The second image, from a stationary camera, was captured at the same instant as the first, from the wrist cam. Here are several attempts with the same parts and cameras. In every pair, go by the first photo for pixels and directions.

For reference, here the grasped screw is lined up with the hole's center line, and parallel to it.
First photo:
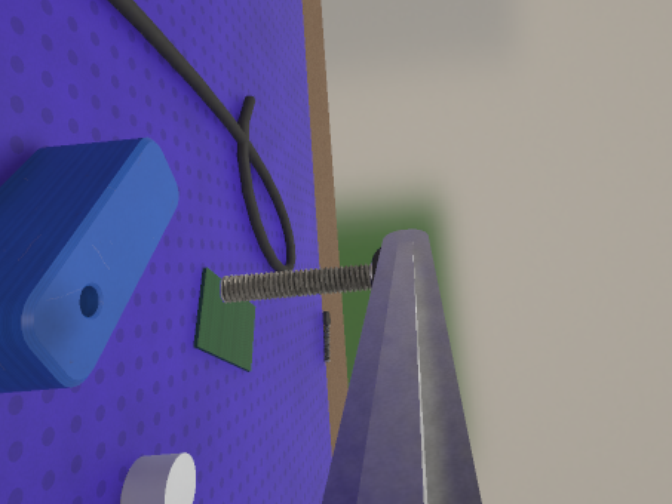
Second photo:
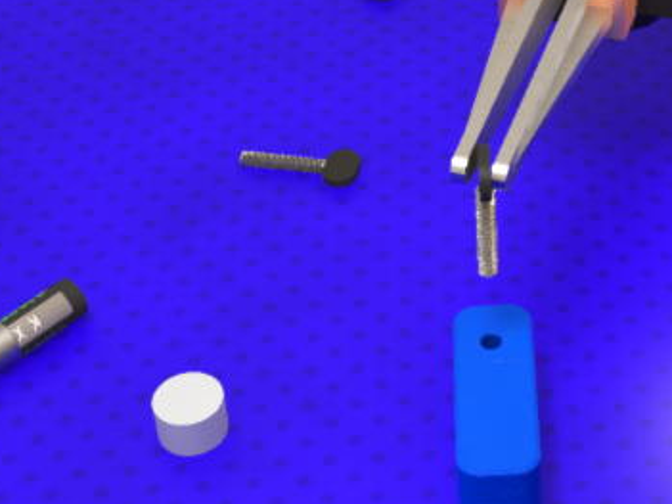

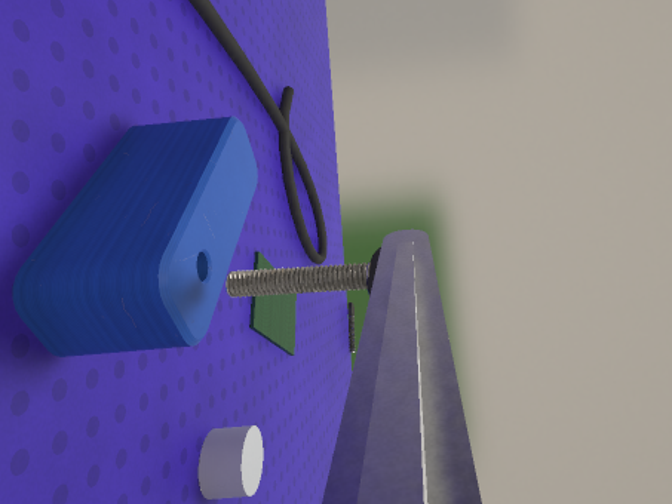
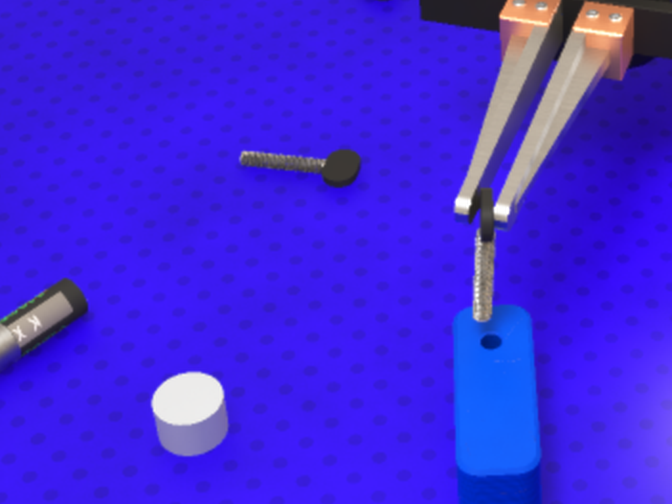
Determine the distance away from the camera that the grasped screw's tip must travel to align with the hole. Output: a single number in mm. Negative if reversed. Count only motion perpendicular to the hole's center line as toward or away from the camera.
+1.2
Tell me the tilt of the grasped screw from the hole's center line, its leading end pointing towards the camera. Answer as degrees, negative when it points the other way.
-7
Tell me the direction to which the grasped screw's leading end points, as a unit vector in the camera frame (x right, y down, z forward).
[-0.98, 0.08, 0.15]

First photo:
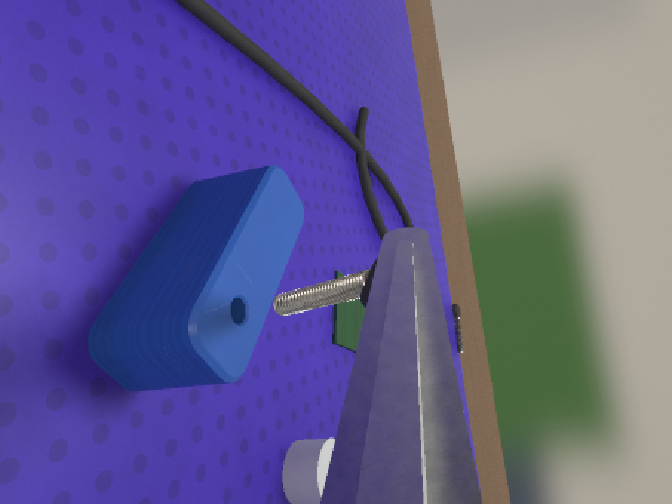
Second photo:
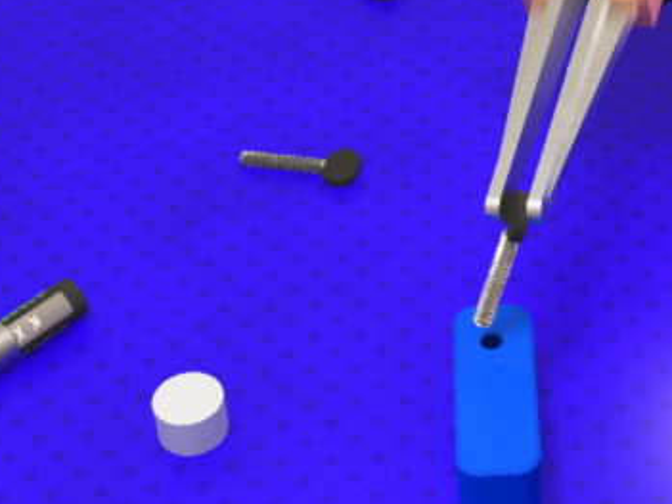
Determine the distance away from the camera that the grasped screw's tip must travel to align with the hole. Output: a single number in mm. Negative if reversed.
-3.5
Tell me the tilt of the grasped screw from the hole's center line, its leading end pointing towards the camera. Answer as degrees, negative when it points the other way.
-21
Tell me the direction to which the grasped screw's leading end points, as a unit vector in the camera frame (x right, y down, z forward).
[-0.76, 0.27, 0.58]

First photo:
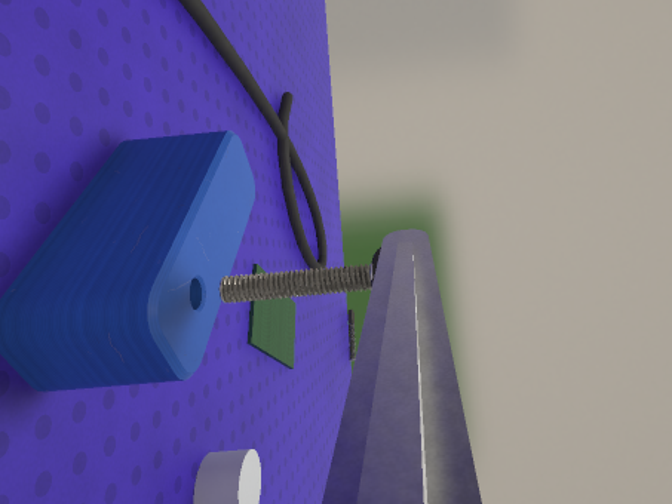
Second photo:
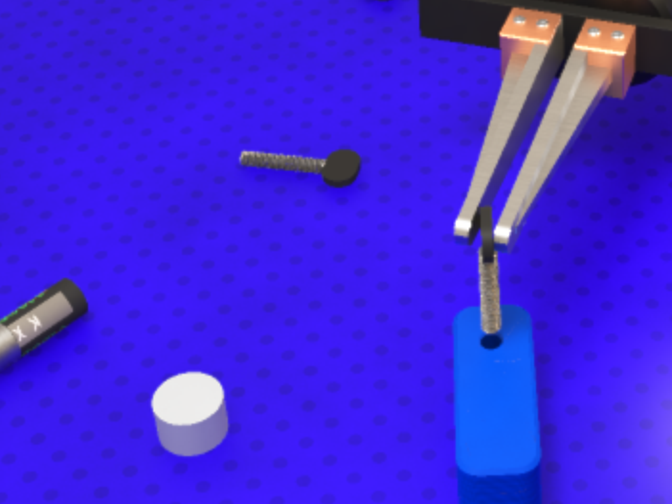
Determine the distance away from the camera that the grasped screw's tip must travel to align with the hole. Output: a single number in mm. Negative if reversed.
+0.1
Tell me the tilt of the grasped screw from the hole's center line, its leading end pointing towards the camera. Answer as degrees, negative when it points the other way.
0
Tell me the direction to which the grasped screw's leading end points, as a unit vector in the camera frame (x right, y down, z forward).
[-1.00, 0.09, 0.02]
